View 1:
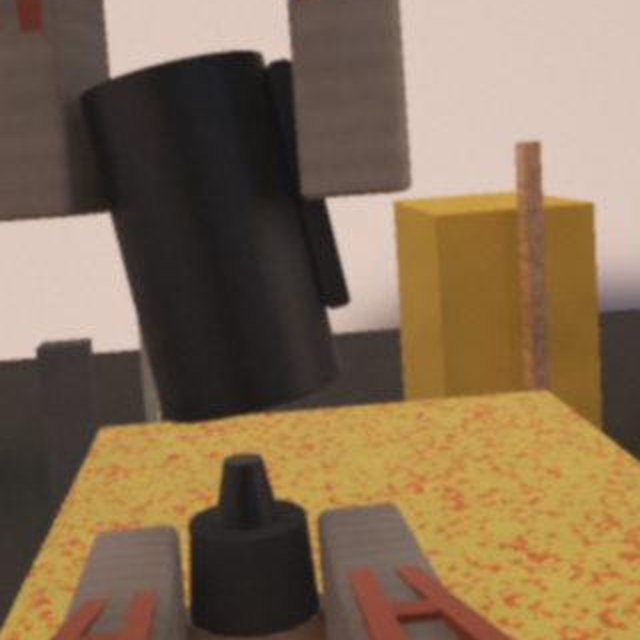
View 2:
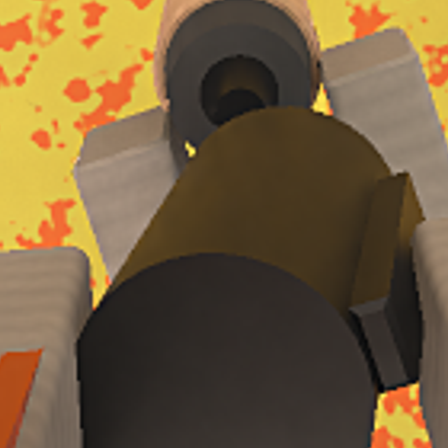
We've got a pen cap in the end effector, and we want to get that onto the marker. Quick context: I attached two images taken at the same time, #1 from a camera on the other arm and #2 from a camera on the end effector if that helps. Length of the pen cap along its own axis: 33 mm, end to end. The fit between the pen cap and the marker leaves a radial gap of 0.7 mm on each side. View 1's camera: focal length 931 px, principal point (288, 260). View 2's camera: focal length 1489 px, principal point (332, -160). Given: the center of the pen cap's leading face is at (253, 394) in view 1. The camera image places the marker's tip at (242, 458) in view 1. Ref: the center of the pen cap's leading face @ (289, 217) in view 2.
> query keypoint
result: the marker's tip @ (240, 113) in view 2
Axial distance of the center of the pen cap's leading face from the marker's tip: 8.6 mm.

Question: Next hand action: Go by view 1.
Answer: Tilt the pen cap's back end 10° to the right and 2° nearer to the camera, pivoting on its leading end. Shift the pen cap 1.7 mm to the left and 7.3 mm further from the camera. Then slide it straight on.
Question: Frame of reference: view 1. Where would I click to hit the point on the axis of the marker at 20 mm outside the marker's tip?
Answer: (228, 277)
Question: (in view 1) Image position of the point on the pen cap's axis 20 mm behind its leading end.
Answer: (204, 202)
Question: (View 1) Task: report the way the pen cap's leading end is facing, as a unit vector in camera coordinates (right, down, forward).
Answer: [0.24, 0.97, 0.05]
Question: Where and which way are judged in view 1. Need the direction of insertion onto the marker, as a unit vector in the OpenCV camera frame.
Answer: [0.08, 0.99, 0.08]
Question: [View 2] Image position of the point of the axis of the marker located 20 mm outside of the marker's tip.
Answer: (243, 182)
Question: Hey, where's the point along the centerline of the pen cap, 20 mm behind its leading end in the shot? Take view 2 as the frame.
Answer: (251, 318)
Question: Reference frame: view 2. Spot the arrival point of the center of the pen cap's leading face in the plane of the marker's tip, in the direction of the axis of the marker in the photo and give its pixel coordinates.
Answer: (284, 185)
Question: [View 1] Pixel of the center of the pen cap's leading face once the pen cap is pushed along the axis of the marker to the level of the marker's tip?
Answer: (260, 477)
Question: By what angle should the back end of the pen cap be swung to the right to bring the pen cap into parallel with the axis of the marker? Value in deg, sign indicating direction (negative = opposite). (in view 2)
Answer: 10
